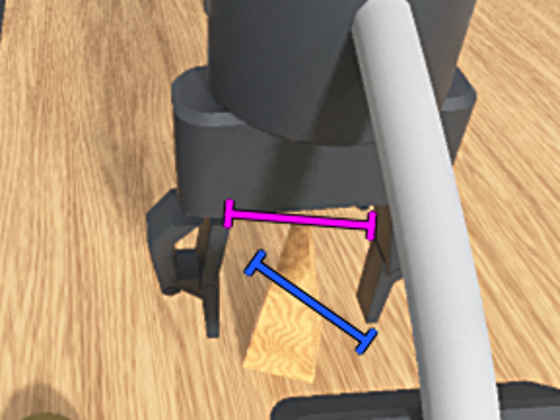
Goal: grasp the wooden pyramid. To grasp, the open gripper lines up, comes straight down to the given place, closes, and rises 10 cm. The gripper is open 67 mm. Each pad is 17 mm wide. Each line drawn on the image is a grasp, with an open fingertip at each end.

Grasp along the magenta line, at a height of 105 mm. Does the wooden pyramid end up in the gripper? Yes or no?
No
